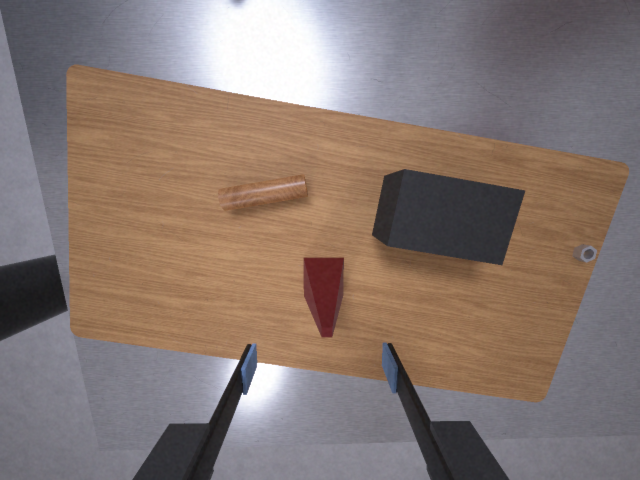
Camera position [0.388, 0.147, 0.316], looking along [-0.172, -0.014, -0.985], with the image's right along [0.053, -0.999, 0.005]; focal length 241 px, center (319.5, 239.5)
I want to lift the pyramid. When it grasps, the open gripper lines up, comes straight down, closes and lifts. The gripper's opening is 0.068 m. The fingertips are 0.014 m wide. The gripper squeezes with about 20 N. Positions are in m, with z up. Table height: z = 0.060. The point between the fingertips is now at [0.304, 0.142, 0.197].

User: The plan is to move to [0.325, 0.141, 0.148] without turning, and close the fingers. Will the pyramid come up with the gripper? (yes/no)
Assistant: no

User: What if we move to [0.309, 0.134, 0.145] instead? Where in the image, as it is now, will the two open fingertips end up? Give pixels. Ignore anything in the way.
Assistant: [285, 304] and [374, 304]

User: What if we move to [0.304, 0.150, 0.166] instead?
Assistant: [257, 323] and [358, 323]
